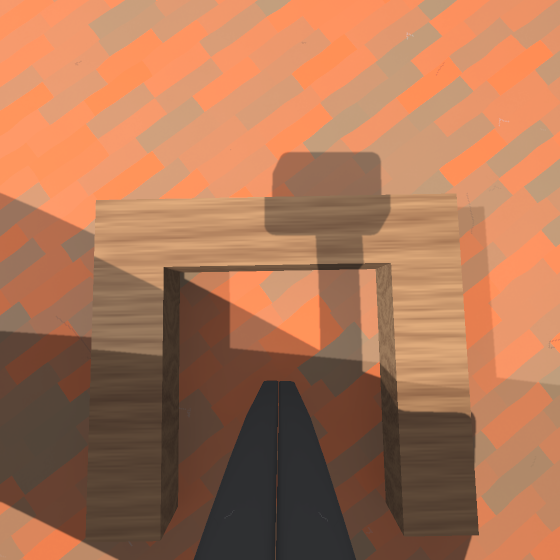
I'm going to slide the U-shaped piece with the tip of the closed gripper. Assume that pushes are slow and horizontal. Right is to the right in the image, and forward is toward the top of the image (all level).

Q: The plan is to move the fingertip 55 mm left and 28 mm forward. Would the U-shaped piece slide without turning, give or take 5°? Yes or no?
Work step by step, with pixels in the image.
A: The push goes from (278, 391) to (127, 312).
In the image, it goes mostly left.
The center of mass is at (278, 324).
The push's line passes below the center of mass.
Pushing left, below the center of mass, turns it clockwise.
Answer: No
